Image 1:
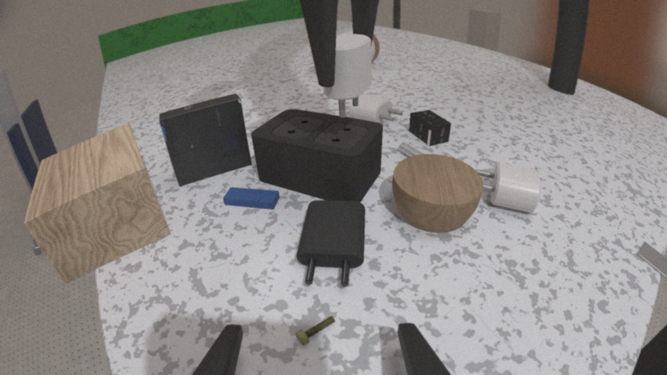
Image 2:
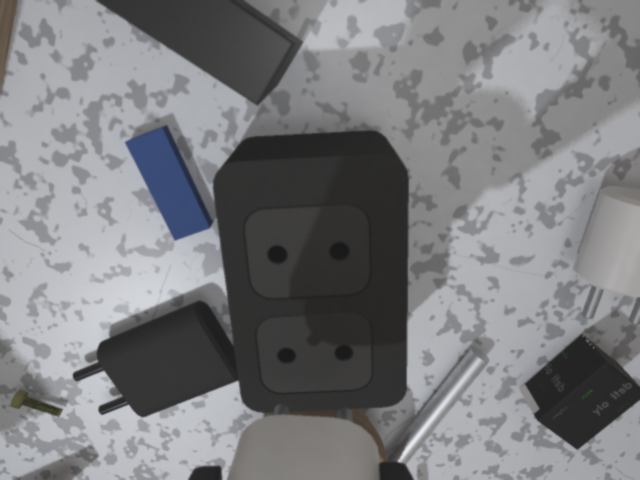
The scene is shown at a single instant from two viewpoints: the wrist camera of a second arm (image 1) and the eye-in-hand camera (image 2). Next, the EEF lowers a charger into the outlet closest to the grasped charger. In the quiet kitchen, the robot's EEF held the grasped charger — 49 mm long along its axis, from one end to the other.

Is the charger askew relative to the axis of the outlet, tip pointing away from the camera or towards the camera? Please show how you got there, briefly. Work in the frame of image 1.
If it were straight, the charger would be seen about 68° from end-on
It's seen about 64° from end-on
Its back end leans 68 - 64 = 4° towards the camera, so its tip points away from the camera
=> Away

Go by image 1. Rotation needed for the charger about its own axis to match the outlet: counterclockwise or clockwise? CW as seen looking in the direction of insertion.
Counterclockwise

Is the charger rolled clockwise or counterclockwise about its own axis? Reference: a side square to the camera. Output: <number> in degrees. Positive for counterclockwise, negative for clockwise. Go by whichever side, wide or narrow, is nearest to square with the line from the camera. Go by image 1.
-29

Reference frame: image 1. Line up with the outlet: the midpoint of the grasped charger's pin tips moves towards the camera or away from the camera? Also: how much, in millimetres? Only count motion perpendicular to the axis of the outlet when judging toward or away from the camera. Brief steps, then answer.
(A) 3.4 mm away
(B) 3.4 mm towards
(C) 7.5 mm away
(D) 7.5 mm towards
Image 1: tip at (349, 110), outlet at (341, 134)
Image 2: tip at (313, 410), outlet at (315, 354)
Let g be the gap along the axis, d the offset away from image 1's camera, and s the offset to the right in image 1
s ≈ 5.6 mm
In image 1 it looks 15.9 mm out along the axis: 0.9 g + 0.44 d - 0.01 s = 15.9
In image 2 it looks -0.2 mm across the axis (right is positive): 0.87 d + 0.49 s = -0.2
Solving: g = 19.4 mm, d = -3.4 mm
=> A

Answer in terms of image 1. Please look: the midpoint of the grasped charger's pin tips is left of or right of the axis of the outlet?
Right

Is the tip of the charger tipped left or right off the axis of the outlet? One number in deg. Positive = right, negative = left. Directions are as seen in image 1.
2

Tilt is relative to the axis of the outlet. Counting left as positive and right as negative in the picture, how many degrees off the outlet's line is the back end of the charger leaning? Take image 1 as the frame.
2°
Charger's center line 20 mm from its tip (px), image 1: (347, 83)
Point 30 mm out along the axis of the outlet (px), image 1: (340, 94)
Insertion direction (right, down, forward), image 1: [0.03, 0.82, 0.58]
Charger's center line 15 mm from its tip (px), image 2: (308, 448)
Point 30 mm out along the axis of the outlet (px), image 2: (314, 417)
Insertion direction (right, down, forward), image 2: [0.00, -0.36, 0.93]
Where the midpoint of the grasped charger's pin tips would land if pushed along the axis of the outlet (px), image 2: (314, 371)
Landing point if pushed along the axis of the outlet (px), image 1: (349, 136)

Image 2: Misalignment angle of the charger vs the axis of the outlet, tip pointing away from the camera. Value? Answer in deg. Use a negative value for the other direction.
0

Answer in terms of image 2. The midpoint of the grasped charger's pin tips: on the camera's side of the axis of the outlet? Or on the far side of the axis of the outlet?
Far side

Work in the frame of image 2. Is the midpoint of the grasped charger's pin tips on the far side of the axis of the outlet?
Yes
